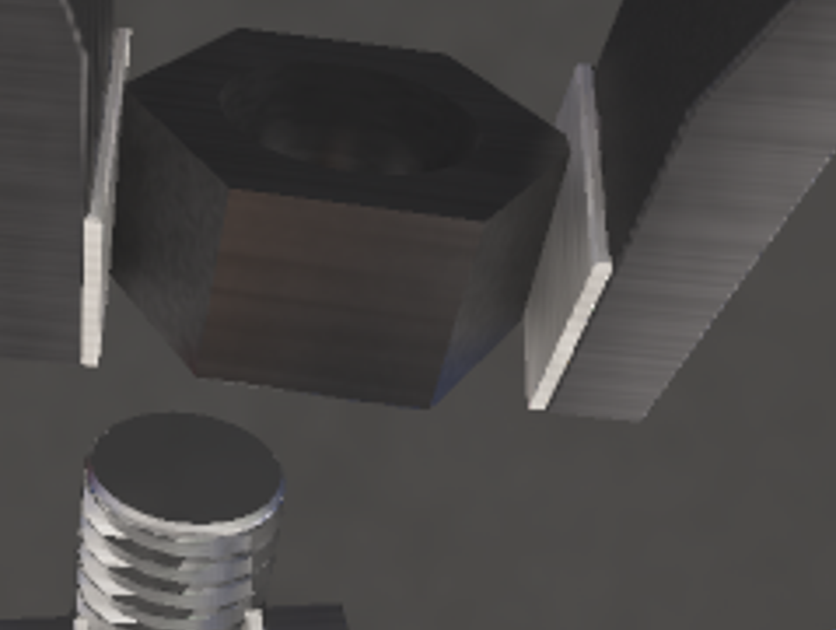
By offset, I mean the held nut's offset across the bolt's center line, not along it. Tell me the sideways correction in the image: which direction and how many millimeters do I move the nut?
Left, 6.8 mm

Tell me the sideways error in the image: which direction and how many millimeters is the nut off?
Right, 6.8 mm

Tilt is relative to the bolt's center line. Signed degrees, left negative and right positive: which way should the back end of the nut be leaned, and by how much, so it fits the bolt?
-2°

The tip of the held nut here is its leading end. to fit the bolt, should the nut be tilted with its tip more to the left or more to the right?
right
